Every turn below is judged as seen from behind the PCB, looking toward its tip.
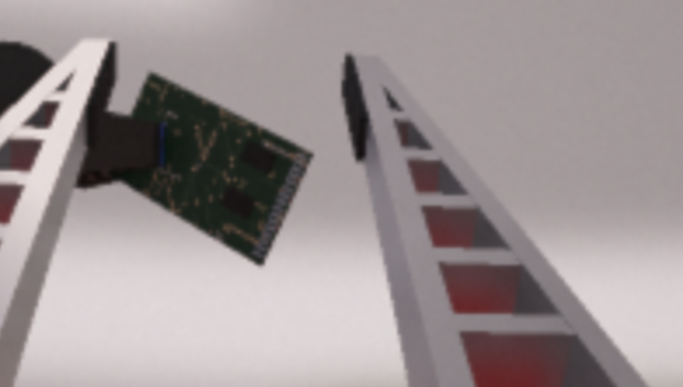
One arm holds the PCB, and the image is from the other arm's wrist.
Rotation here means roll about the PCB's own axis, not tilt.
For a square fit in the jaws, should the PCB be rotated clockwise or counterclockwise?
clockwise
